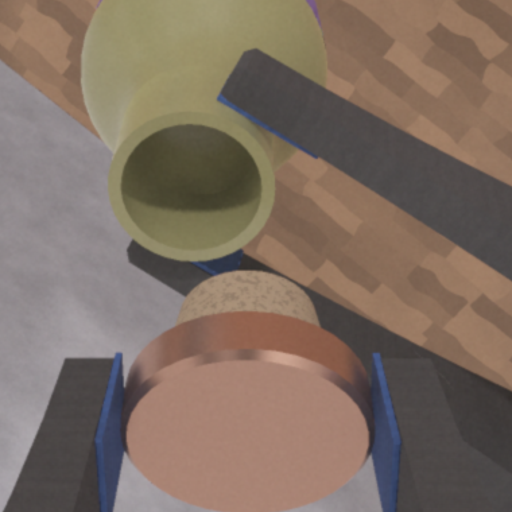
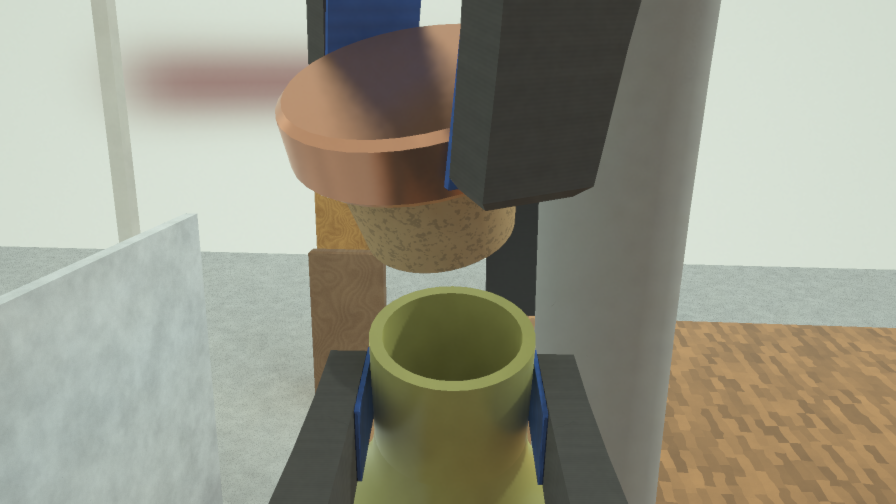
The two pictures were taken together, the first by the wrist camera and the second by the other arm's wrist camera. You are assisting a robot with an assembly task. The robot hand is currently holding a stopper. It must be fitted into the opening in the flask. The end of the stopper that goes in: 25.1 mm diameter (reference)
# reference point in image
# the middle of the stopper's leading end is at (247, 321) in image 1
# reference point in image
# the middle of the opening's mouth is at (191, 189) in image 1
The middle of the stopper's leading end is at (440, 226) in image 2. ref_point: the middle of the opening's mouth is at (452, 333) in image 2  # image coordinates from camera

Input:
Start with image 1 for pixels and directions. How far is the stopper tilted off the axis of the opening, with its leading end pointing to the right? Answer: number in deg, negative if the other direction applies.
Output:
0
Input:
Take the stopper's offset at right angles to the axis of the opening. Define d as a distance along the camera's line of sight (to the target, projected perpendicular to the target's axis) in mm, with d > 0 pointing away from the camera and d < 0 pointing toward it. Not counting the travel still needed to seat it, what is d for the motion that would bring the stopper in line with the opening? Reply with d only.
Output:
-7
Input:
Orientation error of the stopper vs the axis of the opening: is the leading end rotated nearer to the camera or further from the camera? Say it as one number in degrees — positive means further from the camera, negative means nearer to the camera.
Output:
-10
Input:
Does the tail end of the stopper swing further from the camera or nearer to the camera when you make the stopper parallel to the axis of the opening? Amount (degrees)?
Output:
10° nearer
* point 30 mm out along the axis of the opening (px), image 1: (181, 278)
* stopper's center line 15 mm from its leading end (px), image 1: (247, 395)
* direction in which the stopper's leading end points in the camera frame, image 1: [0.03, -0.62, 0.78]
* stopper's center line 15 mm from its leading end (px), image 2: (422, 133)
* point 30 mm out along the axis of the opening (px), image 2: (454, 184)
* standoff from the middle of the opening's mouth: 30 mm
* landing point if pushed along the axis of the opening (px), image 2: (439, 381)
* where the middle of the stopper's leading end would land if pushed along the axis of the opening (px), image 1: (247, 228)
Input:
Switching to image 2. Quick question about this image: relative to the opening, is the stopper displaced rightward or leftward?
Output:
It's displaced leftward.
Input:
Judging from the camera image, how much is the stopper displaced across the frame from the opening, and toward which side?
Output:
2 mm toward the left
